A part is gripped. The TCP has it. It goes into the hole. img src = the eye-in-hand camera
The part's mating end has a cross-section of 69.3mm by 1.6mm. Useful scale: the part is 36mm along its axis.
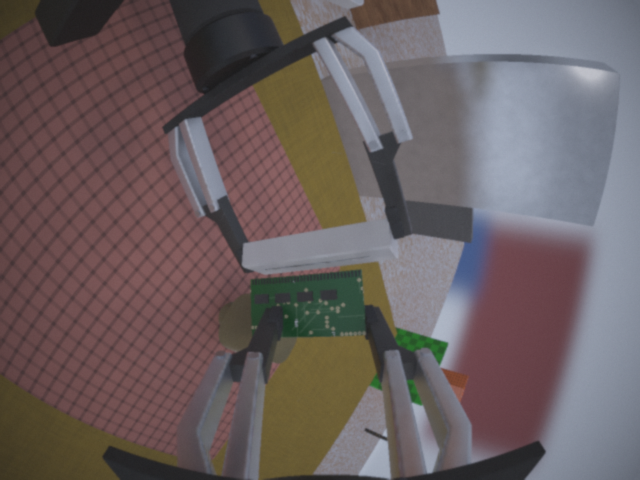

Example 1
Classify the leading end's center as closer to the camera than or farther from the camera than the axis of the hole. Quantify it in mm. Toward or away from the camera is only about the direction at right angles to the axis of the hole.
Unclear from this view: probably between 8 mm closer and 3 mm farther. I'd look again from closer, or from another side.
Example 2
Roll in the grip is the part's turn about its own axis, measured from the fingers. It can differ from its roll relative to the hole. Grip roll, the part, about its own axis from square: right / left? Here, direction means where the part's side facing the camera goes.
Left
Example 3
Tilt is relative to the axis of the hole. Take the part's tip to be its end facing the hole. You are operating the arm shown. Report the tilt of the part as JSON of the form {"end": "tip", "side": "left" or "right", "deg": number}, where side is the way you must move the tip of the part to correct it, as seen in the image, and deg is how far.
{"end": "tip", "side": "right", "deg": 2}
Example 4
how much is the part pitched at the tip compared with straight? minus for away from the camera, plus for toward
+4°
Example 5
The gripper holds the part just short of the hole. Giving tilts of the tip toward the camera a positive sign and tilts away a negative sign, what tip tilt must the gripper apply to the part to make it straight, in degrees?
-4°
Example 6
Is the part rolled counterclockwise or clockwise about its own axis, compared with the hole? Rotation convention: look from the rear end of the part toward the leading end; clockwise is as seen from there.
Clockwise
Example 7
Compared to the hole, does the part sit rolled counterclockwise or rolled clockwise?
Clockwise
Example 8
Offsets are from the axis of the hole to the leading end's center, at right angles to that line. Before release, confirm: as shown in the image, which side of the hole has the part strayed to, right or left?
Left
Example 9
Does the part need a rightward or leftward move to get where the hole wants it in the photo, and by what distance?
Rightward, 6 mm
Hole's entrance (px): (312, 264)
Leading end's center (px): (302, 274)
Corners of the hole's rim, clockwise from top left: (262, 269), (367, 256), (369, 257), (265, 270)
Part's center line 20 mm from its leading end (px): (304, 309)
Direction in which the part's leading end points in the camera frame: [-0.05, -0.97, 0.25]
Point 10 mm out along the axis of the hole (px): (312, 280)
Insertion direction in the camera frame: [-0.01, -0.95, 0.33]
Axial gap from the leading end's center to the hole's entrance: 7 mm
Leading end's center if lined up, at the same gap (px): (312, 276)
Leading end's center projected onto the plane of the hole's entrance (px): (302, 262)
